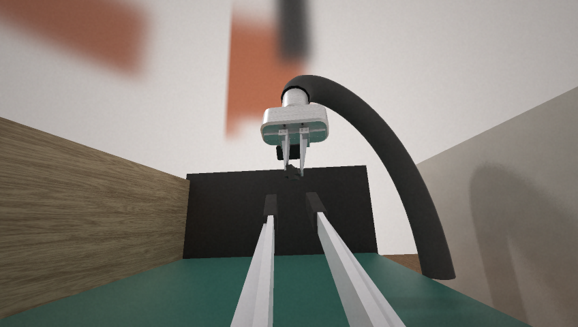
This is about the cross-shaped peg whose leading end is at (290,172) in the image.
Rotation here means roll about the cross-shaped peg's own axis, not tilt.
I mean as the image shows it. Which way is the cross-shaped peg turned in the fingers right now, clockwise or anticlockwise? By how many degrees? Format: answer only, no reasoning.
Anticlockwise, 11°

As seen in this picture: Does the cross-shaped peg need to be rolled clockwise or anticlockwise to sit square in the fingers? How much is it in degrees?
Clockwise, 11°

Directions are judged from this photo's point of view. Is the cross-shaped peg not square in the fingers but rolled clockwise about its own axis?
No
